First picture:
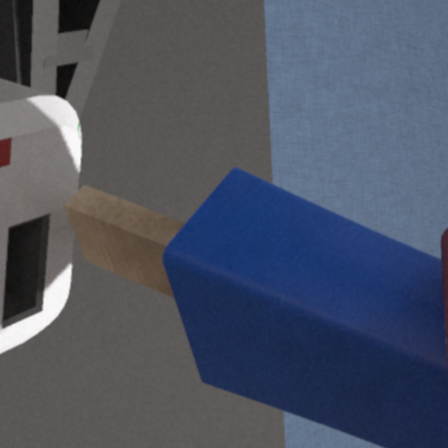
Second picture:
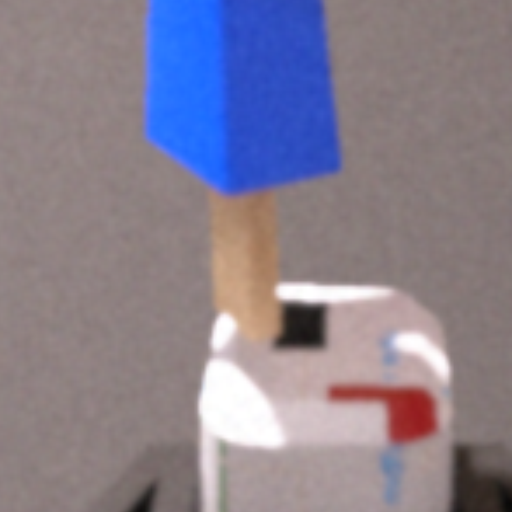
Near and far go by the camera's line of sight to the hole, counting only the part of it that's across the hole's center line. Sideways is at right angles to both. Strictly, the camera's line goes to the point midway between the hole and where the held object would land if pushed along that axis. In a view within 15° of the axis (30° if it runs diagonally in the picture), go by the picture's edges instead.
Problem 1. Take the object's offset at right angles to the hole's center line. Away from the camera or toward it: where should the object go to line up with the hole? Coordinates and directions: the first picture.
Toward it
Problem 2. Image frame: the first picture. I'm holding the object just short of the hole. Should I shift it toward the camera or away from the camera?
I should shift it toward the camera.
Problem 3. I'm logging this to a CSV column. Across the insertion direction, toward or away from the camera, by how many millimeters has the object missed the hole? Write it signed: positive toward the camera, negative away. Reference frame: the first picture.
-1.8
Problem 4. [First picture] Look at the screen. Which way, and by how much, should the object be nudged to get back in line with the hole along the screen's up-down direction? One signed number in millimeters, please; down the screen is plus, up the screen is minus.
+5.8 mm
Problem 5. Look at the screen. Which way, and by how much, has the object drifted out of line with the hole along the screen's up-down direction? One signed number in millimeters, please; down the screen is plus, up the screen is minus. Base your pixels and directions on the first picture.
-5.8 mm
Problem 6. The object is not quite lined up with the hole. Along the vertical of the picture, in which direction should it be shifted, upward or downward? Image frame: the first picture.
Downward
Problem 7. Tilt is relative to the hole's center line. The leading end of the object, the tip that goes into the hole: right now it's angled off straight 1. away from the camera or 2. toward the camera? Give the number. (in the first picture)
2
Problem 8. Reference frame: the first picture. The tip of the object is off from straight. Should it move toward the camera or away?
away
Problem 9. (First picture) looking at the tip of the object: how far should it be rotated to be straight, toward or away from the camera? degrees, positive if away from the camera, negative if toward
+3°
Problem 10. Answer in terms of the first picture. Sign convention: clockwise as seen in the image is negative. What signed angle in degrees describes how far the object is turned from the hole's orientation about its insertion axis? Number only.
30
